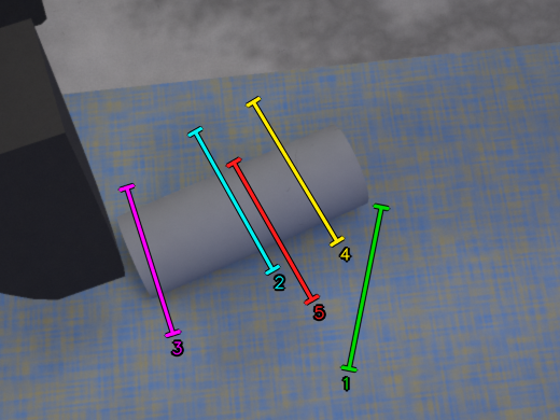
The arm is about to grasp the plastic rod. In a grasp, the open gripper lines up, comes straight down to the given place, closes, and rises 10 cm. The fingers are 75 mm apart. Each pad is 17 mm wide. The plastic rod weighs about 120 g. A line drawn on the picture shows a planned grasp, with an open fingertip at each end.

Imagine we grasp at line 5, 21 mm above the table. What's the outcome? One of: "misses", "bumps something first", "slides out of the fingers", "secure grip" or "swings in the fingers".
secure grip
